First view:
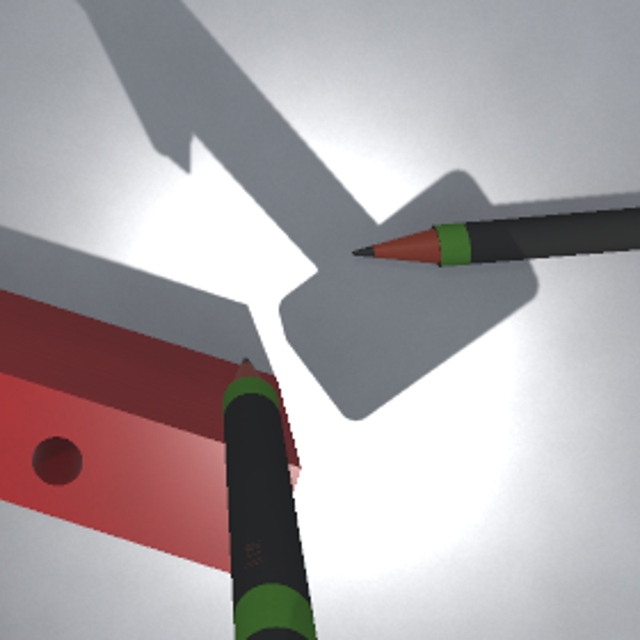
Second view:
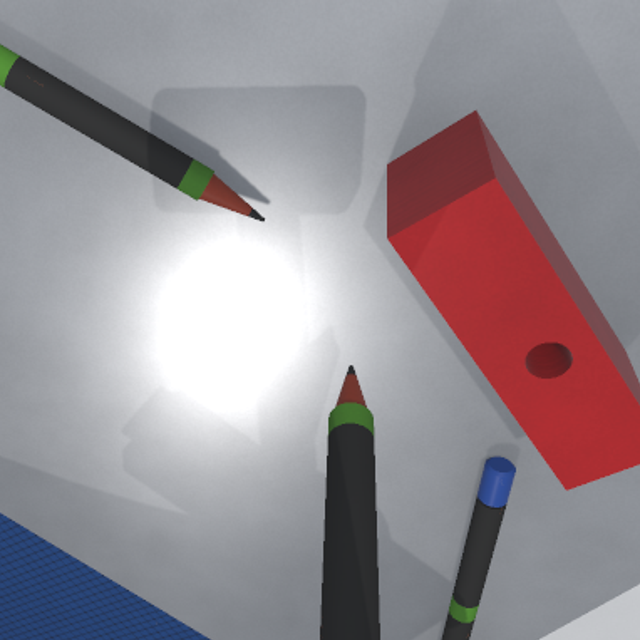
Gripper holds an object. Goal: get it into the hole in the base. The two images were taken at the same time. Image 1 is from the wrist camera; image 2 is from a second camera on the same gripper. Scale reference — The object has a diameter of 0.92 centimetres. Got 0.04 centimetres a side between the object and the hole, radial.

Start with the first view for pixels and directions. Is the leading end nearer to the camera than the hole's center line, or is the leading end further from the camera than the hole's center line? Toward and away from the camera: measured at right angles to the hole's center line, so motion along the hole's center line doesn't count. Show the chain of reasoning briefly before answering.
The first view: leading end at [245, 359], hole at [57, 461]
The second view: leading end at [351, 366], hole at [548, 360]
Let g be the gap along the axis, d the offset away from the first view's camera, and s the offset to the right in the first view
s ≈ 35.5 mm
In the first view it looks -23.1 mm out along the axis: 0.46 g + 0.88 d - 0.15 s = -23.1
In the second view it looks -8.6 mm out along the axis: 0.59 g - 0.41 d - 0.7 s = -8.6
Solving: g = 9.9 mm, d = -25.4 mm
=> Nearer
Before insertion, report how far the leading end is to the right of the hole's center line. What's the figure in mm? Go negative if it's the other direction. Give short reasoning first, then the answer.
Leading end at [245, 359], hole at [57, 461]
Gap along the axis ≈ 9.5 mm
Pushed straight in, it lands at [241, 339]
Its miss has a component of 183.3 px to the right
Scale that way ≈ 5.17 px/mm
Offset = 183.3 / 5.17 = 35.5 mm
=> 35.5
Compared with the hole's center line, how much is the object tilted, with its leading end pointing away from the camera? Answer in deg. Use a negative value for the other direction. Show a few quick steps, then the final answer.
If it were straight, the object would be seen about 23° from end-on
It's seen about 22° from end-on
Its tail end leans 23 - 22 = 1° nearer to the camera, so its leading end points further from the camera
=> 1
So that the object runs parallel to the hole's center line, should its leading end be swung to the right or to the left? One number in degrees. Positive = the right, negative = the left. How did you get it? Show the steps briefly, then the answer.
Leading end at [245, 359]
50 mm back along its center line: [261, 501]
If it were straight, that would be at [275, 502]
The difference has a component of 14.7 px to the left
At about 7.27 px/mm, that's 14.7 / 7.27 = 2.0 mm
Its tail end leans asin(2.0 / 50) = 2° that way, so its leading end points to the right
=> -2
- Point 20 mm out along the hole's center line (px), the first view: [47, 516]
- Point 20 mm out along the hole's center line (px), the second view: [564, 416]
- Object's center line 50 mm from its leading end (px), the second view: [350, 537]
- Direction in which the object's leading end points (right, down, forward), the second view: [0.16, -0.56, 0.81]
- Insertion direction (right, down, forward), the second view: [0.19, -0.54, 0.82]
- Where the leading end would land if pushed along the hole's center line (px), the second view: [352, 343]
